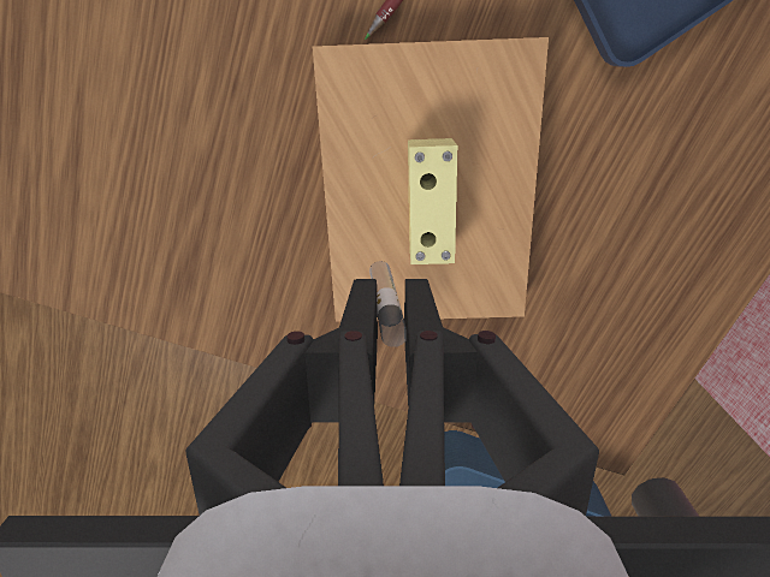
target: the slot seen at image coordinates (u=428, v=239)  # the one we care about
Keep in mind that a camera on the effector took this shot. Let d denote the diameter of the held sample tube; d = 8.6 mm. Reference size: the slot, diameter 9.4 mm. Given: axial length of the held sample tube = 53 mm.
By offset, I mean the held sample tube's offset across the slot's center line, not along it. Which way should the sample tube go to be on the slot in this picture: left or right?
right

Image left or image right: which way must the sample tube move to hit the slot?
Image right

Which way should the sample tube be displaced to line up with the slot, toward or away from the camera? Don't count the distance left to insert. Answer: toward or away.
away

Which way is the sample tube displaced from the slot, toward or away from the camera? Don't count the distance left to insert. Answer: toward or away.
toward

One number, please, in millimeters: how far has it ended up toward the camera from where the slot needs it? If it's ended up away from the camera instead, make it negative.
+20.2 mm

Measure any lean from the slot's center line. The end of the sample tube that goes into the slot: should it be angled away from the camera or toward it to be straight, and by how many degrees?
Away from the camera, 2.0°

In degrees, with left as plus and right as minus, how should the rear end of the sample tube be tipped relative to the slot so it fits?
+5.9°
